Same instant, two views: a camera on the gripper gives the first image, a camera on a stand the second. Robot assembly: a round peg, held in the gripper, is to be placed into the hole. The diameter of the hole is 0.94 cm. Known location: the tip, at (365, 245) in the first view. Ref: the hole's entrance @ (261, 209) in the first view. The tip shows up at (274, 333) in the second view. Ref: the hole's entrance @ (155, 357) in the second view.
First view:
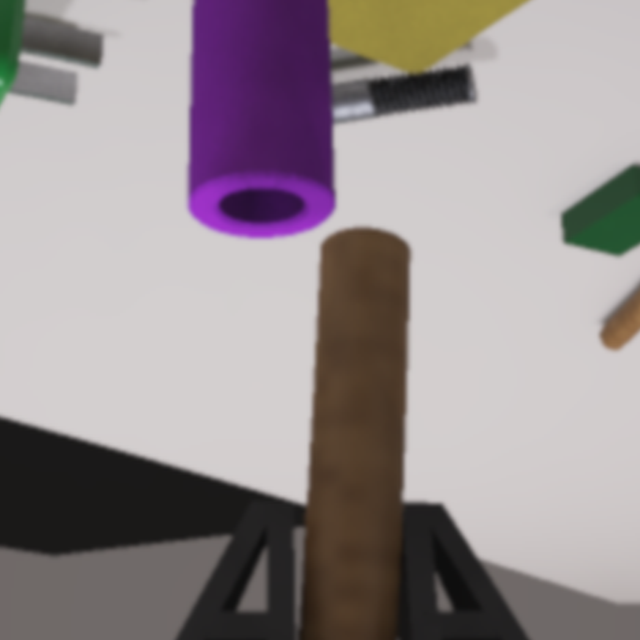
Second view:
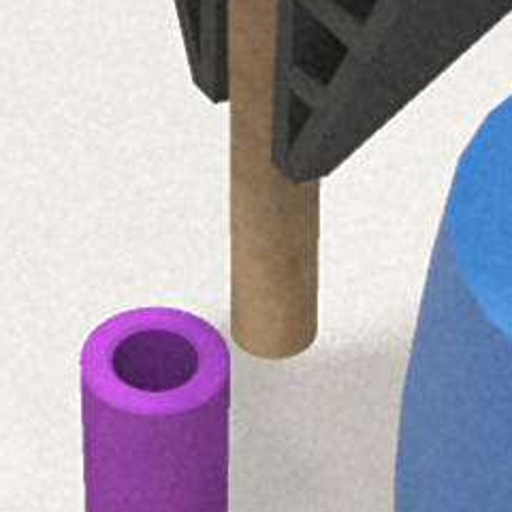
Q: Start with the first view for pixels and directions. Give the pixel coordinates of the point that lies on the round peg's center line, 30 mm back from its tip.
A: (353, 539)

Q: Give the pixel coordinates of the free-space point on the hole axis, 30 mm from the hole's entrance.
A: (262, 475)

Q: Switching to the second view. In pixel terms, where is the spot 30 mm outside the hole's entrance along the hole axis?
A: (153, 148)

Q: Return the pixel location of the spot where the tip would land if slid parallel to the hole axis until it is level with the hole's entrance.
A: (272, 386)

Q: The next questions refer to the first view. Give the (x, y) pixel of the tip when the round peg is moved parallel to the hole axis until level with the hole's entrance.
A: (362, 175)

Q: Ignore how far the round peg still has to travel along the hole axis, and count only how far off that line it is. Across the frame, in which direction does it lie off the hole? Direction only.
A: right

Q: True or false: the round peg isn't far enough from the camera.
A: True

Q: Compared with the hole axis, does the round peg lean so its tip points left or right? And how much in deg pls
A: right, 3.8 degrees

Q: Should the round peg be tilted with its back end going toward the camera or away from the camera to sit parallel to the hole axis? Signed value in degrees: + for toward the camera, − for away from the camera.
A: -1.5

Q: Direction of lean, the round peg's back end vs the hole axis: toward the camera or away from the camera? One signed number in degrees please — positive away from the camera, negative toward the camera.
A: -1.5
